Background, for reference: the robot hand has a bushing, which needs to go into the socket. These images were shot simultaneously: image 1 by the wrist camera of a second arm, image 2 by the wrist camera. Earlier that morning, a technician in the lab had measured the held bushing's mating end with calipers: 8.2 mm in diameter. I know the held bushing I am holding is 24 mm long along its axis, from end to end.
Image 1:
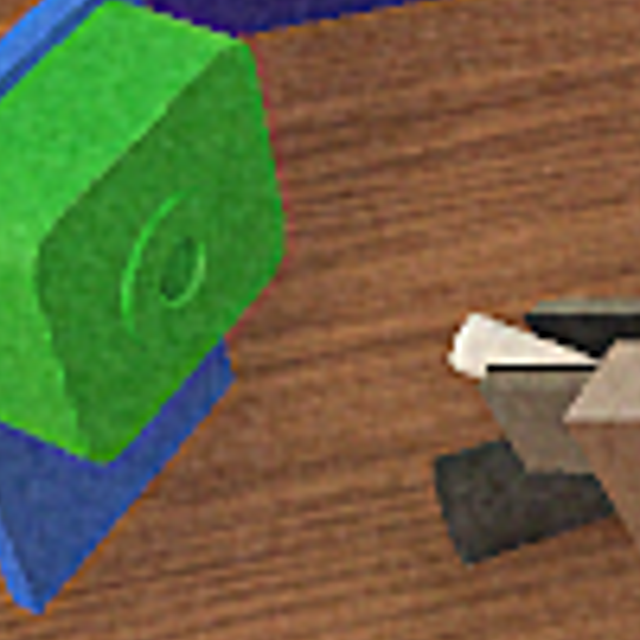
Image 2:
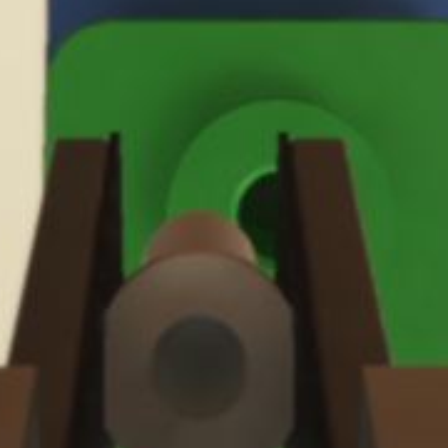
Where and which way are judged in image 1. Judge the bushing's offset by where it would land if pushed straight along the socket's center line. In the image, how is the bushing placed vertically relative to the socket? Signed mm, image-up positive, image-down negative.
+5.2 mm
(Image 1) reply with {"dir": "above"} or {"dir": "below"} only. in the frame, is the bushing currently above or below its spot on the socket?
{"dir": "above"}
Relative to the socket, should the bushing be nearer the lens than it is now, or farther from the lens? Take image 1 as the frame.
Nearer
